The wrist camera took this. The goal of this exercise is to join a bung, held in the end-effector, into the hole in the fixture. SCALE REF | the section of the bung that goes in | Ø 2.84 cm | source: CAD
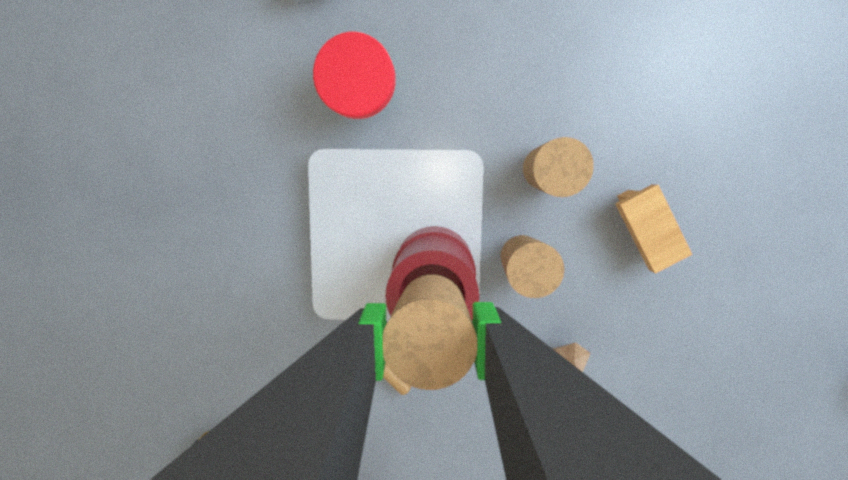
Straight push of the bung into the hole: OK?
Yes. It's lined up and straight, so guide it straight in.
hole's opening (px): (432, 296)
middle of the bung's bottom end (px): (432, 305)
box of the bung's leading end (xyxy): [401, 275, 463, 335]
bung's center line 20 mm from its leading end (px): (430, 322)
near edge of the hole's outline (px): (434, 264)
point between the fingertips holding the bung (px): (429, 328)
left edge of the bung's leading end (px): (400, 303)
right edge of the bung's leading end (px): (463, 307)
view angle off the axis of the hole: 17°
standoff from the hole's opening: 13.3 mm
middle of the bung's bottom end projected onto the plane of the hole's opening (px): (432, 296)
